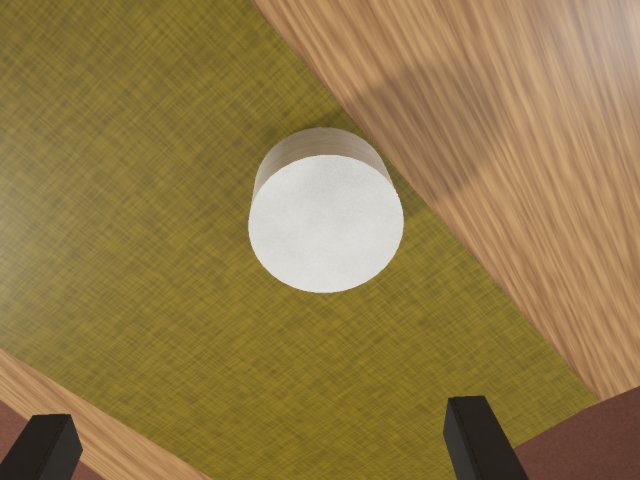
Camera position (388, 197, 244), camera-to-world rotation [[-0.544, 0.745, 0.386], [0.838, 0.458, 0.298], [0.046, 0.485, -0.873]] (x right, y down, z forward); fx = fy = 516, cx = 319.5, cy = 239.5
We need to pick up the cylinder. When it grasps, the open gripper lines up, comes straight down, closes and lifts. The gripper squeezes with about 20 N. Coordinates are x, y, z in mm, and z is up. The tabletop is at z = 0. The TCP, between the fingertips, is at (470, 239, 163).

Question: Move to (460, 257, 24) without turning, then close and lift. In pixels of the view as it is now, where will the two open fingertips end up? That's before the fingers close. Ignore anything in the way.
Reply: (234, 186) and (412, 181)

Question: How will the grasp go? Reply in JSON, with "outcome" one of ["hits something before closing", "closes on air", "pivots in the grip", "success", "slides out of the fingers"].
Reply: {"outcome": "success"}

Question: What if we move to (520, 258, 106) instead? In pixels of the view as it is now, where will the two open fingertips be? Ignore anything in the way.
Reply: (133, 407) and (357, 397)

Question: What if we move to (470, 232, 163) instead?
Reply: (44, 420) and (420, 403)

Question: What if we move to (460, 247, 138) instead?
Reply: (155, 343) and (467, 331)

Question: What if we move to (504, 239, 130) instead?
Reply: (76, 411) and (346, 400)

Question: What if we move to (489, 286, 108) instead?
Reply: (243, 386) and (472, 376)

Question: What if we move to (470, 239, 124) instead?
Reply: (126, 323) and (411, 312)

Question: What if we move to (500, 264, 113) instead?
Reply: (169, 391) and (407, 381)
